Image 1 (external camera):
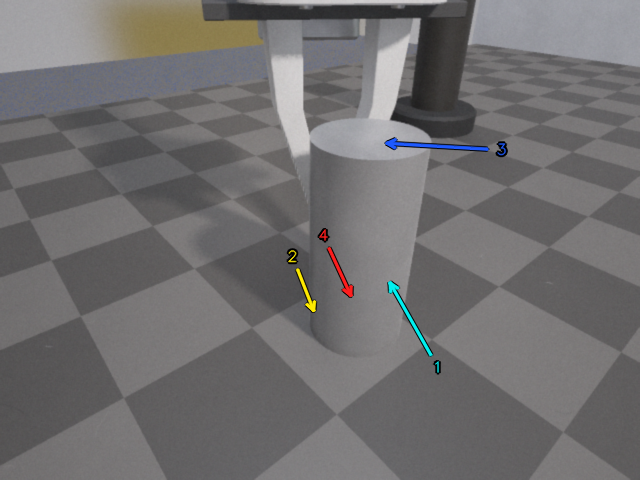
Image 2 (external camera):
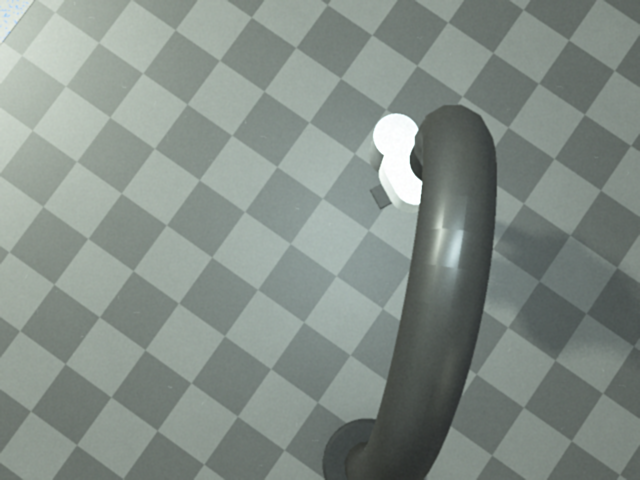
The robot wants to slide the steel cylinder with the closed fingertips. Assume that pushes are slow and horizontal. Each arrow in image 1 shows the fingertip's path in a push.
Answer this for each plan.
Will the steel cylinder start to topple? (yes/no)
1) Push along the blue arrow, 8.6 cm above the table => yes
